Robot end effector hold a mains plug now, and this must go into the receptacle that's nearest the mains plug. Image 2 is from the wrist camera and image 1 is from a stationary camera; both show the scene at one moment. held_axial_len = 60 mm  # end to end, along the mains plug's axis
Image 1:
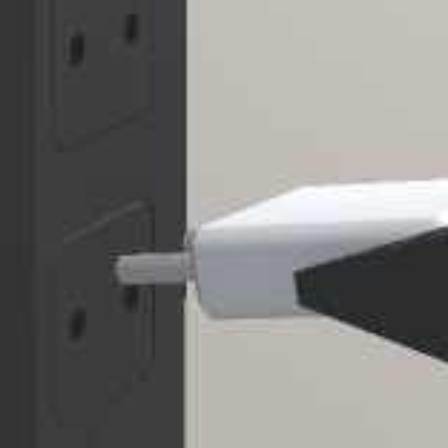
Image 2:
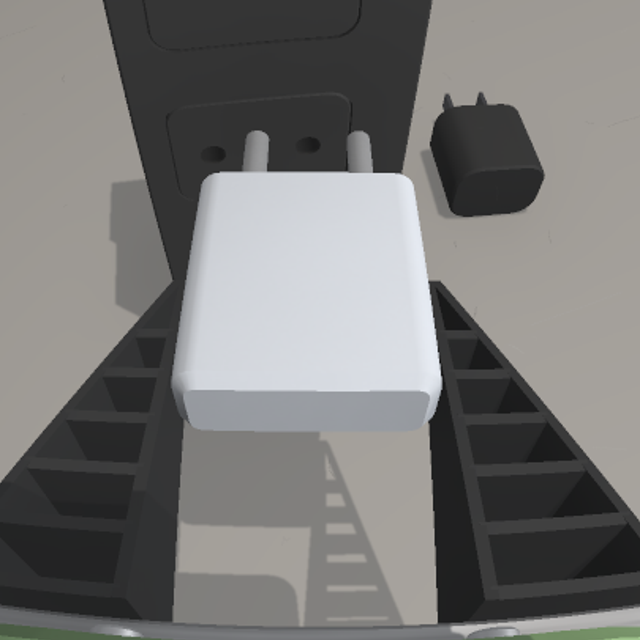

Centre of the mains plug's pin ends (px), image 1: [155, 256]
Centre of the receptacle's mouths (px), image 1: [105, 310]
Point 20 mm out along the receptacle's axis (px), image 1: [227, 326]
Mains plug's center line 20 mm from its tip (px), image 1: [267, 252]
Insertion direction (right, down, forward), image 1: [-0.87, -0.08, 0.49]
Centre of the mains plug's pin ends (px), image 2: [307, 138]
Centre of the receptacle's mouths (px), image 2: [260, 150]
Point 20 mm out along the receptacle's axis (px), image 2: [271, 230]
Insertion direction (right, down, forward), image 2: [-0.13, -0.85, 0.52]
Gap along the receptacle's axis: 4 mm
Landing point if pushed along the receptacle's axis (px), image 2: [304, 122]
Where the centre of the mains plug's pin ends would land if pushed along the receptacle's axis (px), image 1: [129, 253]
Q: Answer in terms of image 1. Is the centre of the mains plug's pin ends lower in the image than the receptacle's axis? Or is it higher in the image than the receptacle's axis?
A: Higher
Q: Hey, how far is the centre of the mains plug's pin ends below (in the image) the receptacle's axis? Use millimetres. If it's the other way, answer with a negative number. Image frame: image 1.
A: -9
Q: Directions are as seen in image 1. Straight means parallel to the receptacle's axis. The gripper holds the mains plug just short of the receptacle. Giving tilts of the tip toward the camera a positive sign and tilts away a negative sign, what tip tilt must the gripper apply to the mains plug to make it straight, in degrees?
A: +10°
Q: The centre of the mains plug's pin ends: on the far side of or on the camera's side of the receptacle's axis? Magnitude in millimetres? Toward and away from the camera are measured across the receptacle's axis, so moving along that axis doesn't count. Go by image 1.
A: 7 mm to the far side
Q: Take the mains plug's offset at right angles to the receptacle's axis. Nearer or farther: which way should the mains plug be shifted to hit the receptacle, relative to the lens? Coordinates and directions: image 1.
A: Nearer
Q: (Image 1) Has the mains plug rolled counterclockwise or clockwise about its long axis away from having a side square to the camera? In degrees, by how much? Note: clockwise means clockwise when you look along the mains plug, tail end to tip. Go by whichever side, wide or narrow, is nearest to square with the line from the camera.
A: 11 deg counterclockwise
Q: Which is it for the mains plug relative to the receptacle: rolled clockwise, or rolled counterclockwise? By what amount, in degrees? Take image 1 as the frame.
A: 0 deg
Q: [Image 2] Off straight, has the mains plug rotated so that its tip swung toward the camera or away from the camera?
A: Away from the camera
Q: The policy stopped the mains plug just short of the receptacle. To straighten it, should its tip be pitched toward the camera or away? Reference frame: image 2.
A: Its tip should be pitched toward the camera.
